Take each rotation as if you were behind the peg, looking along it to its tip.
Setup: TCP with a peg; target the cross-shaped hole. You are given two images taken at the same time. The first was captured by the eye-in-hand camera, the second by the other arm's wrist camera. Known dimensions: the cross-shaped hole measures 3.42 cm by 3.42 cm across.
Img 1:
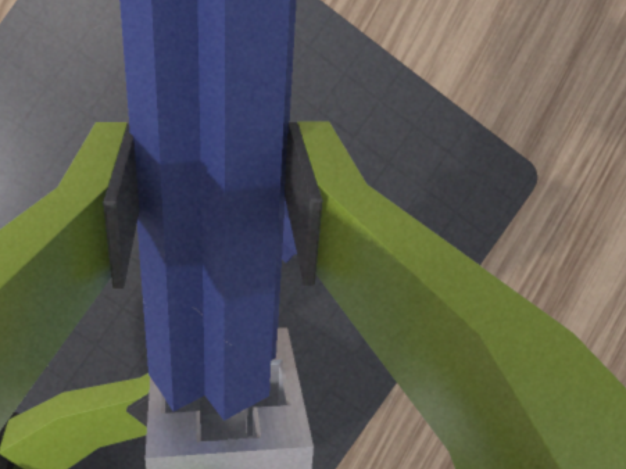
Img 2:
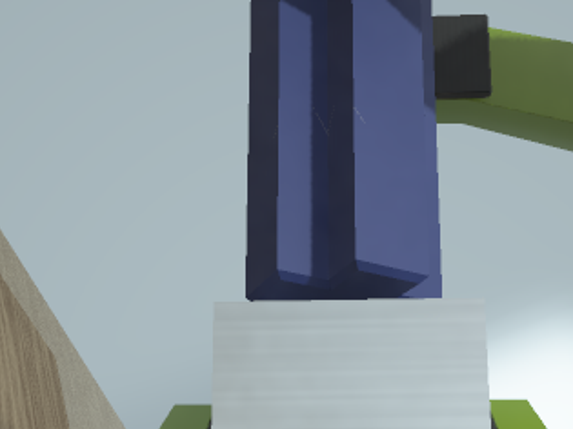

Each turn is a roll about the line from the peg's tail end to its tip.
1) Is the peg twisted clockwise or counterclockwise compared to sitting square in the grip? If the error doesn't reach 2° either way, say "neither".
counterclockwise
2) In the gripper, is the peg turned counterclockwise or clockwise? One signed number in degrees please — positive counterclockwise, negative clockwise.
31.5
